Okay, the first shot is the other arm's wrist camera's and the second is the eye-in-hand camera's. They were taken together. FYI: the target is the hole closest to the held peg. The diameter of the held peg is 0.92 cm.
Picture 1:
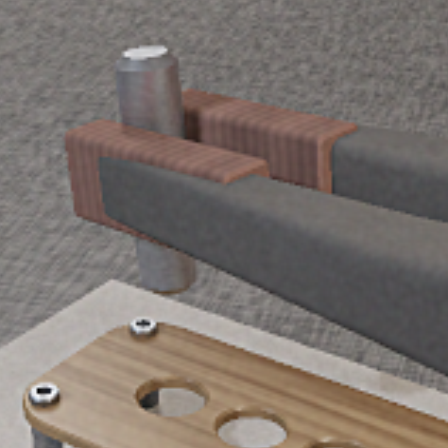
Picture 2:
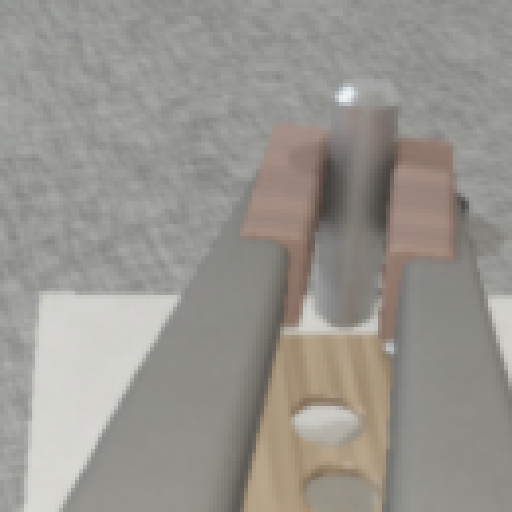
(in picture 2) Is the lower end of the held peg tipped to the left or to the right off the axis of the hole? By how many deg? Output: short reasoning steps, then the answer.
Lower end at [343, 317]
30 mm back along its center line: [363, 125]
If it were straight, that would be at [367, 136]
The difference has a component of 5.5 px to the left
At about 7.55 px/mm, that's 5.5 / 7.55 = 0.7 mm
Its rear end leans asin(0.7 / 30) = 1° that way, so its lower end points to the right
Answer: 1 deg right

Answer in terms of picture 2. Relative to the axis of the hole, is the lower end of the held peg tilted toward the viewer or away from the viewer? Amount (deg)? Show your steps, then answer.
If it were straight, the held peg would be seen about 53° from end-on
It's seen about 59° from end-on
Its rear end leans 59 - 53 = 6° away from the viewer, so its lower end points toward the viewer
Answer: 6 deg toward
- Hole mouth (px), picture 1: [172, 395]
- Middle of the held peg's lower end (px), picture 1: [170, 286]
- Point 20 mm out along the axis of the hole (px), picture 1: [171, 285]
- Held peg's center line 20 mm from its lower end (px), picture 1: [156, 161]
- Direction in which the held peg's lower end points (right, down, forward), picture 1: [0.09, 0.87, 0.48]
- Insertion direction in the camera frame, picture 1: [-0.01, 0.84, 0.54]
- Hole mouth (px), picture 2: [329, 419]
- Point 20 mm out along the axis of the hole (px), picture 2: [343, 316]
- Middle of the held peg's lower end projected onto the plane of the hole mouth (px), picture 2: [329, 418]
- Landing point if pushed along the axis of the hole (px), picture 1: [171, 394]

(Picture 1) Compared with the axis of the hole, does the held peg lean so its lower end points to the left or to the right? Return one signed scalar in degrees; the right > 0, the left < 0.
5

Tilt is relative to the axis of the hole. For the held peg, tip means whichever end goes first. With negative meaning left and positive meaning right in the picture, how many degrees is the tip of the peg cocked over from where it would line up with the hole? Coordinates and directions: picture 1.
5°
